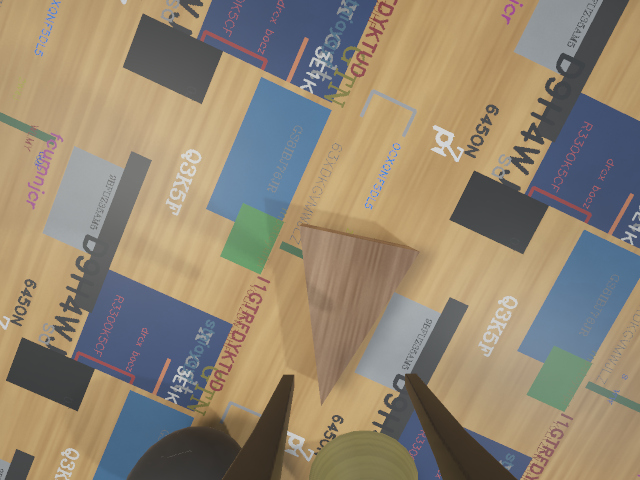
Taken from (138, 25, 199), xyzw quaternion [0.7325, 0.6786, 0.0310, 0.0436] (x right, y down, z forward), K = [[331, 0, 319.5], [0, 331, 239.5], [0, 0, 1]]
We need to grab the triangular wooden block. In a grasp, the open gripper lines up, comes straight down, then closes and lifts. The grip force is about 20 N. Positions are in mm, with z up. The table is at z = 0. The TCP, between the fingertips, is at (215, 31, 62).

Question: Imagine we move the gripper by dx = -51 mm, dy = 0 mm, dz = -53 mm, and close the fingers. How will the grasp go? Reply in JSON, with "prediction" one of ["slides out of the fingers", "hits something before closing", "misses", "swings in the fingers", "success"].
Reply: {"prediction": "hits something before closing"}

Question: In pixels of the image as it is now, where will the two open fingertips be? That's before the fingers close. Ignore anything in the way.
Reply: (295, 249) and (378, 248)
